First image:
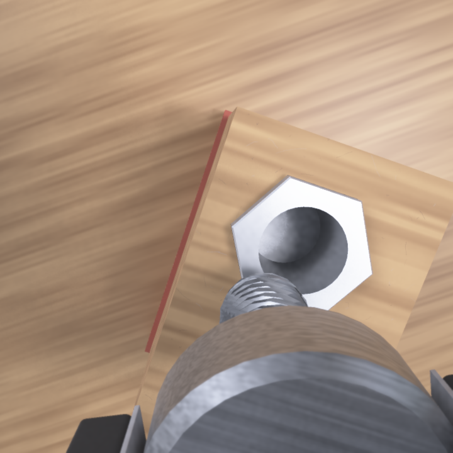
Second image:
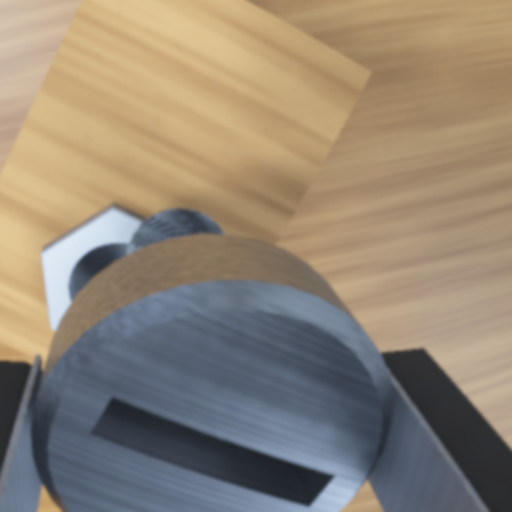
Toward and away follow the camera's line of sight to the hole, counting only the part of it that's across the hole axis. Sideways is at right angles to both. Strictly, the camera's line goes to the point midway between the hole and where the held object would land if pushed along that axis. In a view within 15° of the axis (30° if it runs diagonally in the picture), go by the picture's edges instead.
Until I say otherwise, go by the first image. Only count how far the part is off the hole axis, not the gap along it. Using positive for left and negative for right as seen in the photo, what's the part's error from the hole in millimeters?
+15 mm
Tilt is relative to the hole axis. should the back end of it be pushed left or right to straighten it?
right
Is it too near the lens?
No
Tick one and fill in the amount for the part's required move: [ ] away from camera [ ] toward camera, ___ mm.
Toward camera, 7 mm
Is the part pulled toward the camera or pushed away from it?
pushed
